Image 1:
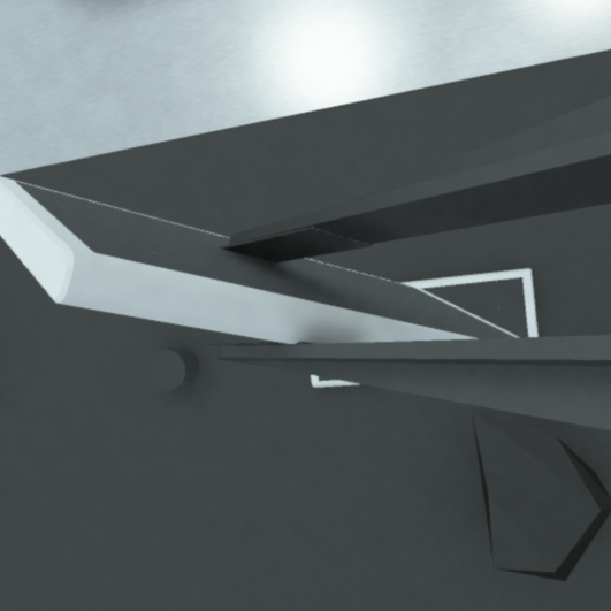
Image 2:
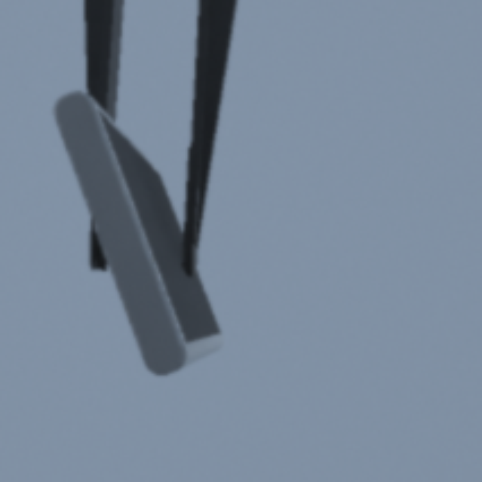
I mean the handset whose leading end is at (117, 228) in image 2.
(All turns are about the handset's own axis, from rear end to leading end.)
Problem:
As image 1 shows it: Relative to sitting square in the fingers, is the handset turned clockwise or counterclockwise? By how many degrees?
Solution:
24 deg clockwise

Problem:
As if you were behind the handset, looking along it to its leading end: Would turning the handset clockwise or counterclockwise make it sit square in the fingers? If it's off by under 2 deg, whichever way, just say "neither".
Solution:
counterclockwise

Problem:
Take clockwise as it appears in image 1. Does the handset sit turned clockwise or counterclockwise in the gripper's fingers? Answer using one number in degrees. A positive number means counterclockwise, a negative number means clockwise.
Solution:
-24

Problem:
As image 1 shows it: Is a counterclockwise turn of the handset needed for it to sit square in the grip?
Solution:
yes
